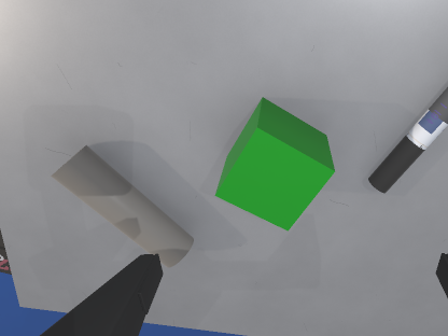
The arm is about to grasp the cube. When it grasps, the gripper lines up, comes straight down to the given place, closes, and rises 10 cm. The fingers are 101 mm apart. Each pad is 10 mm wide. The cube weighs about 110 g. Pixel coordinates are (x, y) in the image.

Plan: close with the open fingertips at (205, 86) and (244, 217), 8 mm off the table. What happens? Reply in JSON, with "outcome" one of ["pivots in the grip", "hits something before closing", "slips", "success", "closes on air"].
{"outcome": "slips"}
